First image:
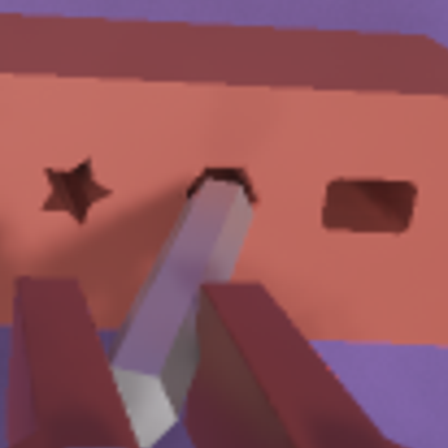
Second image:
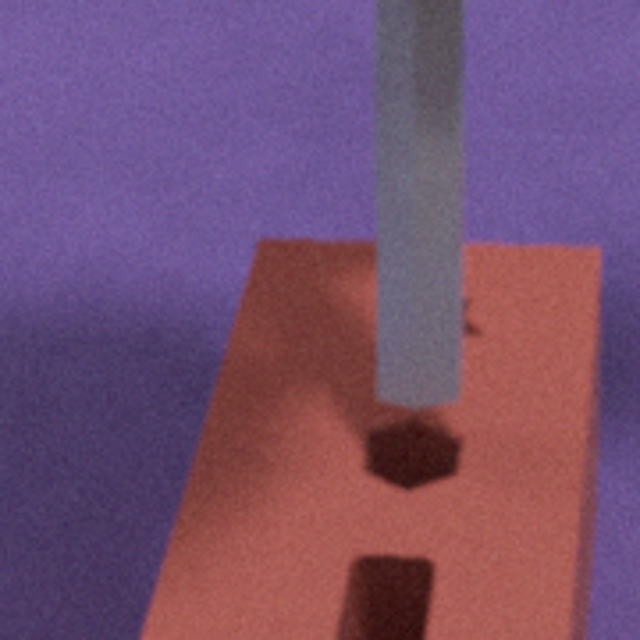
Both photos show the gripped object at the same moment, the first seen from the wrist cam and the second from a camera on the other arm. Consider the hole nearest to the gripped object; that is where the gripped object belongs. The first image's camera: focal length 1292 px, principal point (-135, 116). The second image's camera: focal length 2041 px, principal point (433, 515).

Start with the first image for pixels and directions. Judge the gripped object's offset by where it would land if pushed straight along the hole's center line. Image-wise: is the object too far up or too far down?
Too far up

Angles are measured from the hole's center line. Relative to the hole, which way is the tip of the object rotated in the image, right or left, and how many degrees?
Right, 22.8 degrees

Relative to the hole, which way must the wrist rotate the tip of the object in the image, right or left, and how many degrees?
Left, 22.8 degrees

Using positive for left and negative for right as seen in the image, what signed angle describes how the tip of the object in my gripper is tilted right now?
-22.8°

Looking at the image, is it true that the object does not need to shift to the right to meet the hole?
No

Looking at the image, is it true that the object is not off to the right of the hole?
Yes

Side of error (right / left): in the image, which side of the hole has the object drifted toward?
Left
